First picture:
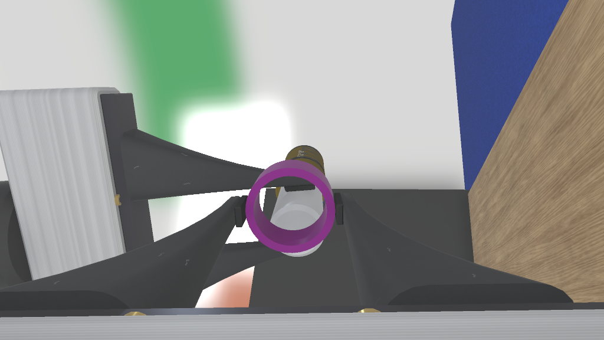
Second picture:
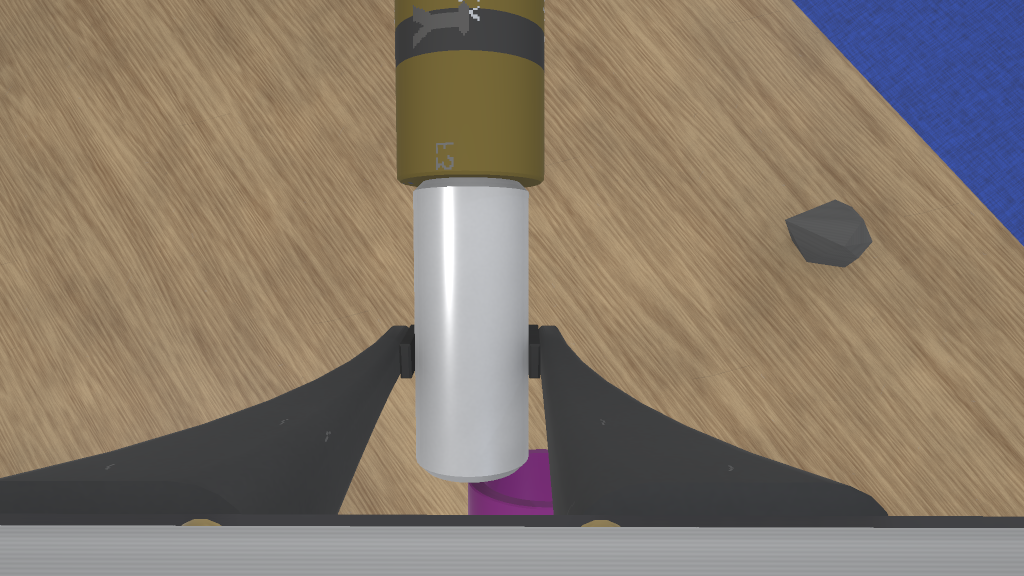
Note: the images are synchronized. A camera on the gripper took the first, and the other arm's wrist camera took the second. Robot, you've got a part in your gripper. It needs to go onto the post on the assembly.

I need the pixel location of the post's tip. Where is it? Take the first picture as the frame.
(296, 232)
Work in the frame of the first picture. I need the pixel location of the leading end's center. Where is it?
(292, 199)
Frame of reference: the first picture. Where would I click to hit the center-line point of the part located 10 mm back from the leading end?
(290, 207)
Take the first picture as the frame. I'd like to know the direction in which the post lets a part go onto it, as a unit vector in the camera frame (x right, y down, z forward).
[0.03, -0.23, 0.97]
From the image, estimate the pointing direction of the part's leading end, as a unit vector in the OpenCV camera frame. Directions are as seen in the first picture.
[0.03, -0.23, 0.97]
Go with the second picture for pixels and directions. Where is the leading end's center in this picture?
(544, 474)
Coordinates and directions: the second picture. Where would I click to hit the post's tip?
(472, 464)
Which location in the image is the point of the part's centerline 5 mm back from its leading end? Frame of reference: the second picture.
(544, 496)
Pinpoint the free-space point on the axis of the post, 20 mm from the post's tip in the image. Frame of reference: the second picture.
(473, 550)
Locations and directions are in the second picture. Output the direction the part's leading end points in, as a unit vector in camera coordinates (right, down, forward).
[0.00, -1.00, -0.07]
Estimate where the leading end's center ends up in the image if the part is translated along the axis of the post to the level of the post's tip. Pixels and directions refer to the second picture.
(544, 466)
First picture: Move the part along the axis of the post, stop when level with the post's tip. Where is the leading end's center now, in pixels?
(292, 197)
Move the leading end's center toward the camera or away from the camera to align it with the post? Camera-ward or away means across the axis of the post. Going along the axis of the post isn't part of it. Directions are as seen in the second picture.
away
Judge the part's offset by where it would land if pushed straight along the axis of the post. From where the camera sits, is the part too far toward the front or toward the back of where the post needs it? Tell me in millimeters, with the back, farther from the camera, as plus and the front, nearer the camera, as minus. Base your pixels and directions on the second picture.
-1 mm
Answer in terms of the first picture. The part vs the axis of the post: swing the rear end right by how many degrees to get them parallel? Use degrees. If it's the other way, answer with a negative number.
0
